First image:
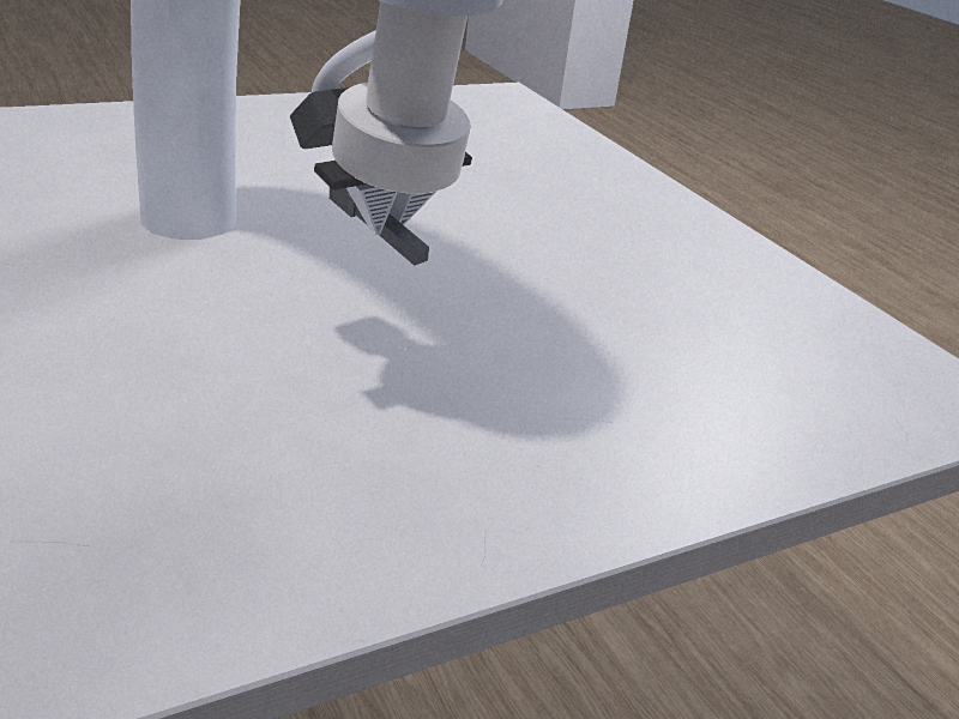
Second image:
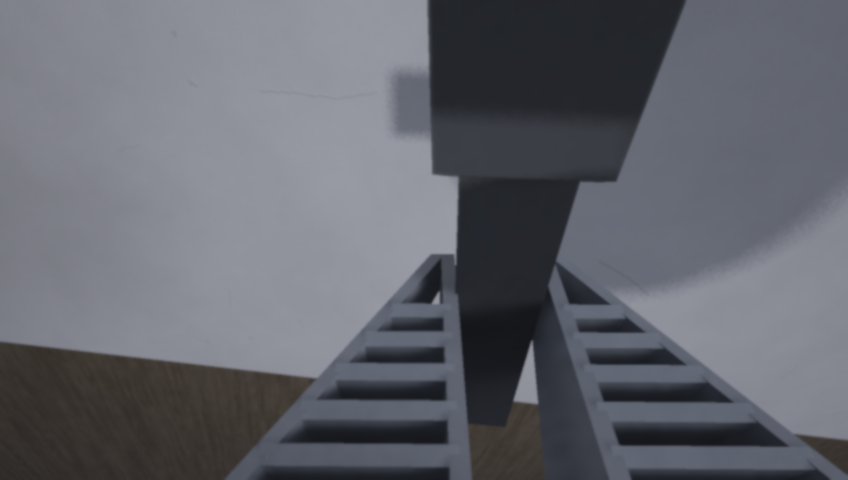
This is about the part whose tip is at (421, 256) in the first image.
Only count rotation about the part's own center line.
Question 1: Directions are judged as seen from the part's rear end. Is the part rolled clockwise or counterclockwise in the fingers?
Clockwise

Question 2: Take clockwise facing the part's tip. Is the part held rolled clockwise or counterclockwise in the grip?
Counterclockwise

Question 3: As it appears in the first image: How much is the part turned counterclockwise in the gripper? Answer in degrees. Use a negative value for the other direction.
5

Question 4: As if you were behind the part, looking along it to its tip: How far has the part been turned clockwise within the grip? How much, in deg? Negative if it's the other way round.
5
